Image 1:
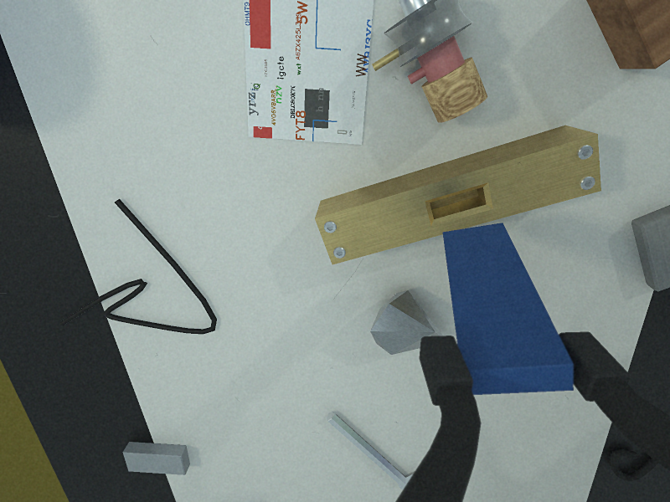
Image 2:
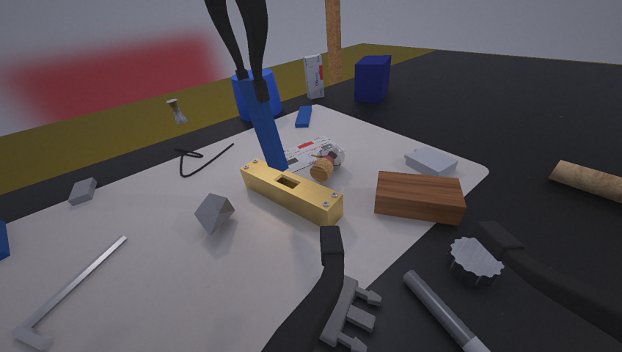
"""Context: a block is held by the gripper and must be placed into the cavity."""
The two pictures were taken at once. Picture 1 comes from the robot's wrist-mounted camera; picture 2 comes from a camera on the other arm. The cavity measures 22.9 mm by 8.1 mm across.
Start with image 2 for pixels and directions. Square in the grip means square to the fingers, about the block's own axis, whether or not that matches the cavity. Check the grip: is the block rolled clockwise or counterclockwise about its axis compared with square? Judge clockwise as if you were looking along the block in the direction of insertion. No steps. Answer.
Counterclockwise

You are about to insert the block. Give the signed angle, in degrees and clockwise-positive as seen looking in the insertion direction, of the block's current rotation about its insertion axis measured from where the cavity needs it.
+4°

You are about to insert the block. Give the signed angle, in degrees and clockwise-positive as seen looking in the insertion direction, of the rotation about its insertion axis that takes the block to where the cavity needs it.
-4°

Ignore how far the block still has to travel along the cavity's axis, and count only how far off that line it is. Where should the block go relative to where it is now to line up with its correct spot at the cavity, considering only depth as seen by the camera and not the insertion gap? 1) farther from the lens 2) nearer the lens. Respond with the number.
1

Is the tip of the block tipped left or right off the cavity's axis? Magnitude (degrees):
4° right

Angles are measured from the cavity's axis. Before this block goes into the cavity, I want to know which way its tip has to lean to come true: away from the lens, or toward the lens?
Away from the lens

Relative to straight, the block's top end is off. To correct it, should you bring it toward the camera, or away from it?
toward

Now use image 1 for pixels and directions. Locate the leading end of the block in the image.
(473, 235)

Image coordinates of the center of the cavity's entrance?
(458, 205)

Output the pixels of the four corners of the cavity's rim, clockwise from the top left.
(430, 204), (484, 188), (487, 206), (434, 220)

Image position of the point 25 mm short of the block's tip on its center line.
(482, 266)

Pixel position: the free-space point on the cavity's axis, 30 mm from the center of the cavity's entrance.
(477, 231)

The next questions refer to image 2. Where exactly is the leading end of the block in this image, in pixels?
(278, 167)

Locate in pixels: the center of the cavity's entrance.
(286, 181)

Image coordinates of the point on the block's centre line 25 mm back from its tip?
(270, 142)

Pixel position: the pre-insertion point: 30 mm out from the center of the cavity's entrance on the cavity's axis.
(281, 155)

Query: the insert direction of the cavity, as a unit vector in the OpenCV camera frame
[0.11, 0.78, 0.61]

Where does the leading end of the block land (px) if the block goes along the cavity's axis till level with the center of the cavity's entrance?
(282, 184)

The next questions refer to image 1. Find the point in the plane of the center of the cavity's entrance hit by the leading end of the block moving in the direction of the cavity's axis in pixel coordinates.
(460, 217)

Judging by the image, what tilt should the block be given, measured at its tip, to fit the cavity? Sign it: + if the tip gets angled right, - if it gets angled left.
-7°

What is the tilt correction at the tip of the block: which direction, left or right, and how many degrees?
Left, 7°
